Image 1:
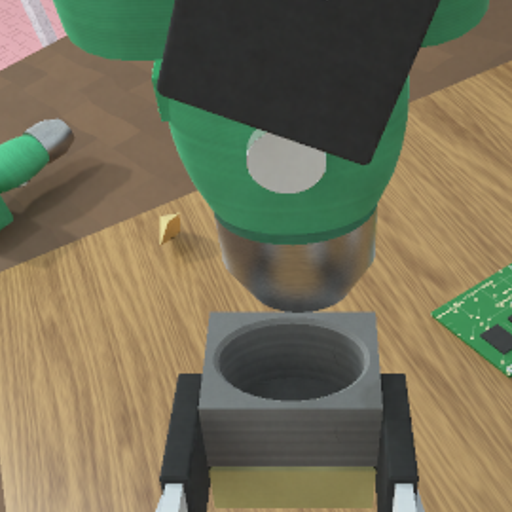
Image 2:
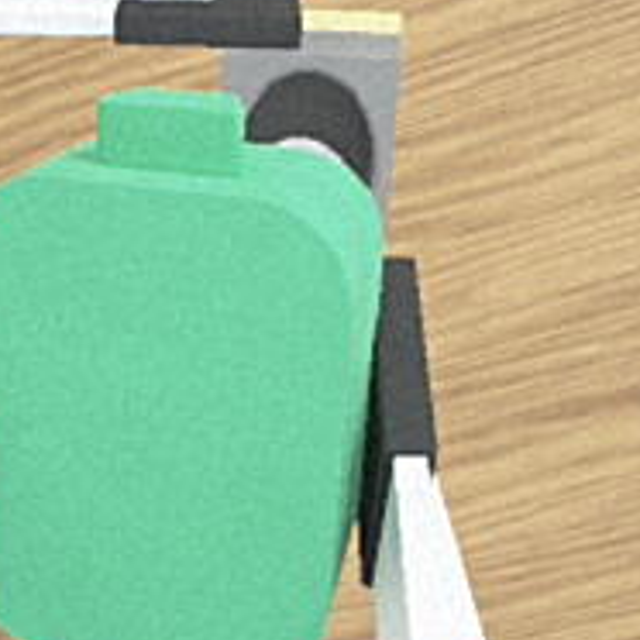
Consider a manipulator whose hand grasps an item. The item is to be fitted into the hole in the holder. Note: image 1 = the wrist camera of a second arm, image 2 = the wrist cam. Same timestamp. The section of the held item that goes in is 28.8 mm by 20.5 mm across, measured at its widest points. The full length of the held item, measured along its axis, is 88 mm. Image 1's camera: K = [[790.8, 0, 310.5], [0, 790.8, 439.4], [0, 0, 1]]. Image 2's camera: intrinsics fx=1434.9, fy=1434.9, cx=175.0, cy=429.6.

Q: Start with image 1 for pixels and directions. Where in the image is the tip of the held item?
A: x=301, y=285

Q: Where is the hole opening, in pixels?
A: x=291, y=357

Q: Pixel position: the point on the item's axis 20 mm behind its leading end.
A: x=295, y=208

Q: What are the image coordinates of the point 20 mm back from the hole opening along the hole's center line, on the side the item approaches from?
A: x=289, y=284

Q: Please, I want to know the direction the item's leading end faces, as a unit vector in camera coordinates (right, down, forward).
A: [0.04, 0.51, 0.86]

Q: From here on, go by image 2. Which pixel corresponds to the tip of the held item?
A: x=308, y=216

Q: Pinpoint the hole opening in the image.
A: x=304, y=167

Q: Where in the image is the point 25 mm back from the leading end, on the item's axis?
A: x=273, y=264

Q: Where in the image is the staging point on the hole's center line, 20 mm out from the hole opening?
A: x=296, y=205

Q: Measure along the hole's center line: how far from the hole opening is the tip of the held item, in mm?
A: 18 mm

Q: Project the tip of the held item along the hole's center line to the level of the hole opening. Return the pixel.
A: x=315, y=181

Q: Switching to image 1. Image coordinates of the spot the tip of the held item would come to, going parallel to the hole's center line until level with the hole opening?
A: x=302, y=350

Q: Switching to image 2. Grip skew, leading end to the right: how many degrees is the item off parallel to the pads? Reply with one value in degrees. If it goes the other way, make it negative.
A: 14

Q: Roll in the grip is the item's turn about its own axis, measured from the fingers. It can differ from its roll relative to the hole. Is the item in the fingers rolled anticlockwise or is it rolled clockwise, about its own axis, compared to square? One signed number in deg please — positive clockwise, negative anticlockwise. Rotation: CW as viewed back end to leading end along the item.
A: 1

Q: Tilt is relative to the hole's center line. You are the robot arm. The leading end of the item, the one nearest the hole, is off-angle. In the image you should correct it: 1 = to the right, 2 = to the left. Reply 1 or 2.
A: 2

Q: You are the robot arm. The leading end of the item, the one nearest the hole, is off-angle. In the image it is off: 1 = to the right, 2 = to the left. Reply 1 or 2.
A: 1

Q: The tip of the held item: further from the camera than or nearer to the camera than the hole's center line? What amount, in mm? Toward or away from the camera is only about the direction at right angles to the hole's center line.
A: 2 mm further

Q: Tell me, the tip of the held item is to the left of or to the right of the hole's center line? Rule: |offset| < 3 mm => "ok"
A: ok

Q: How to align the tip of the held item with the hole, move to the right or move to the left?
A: left

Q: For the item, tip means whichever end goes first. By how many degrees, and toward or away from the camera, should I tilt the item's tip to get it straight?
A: 2 degrees, toward the camera.

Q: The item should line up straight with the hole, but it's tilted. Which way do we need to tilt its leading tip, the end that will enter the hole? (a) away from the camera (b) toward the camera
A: b
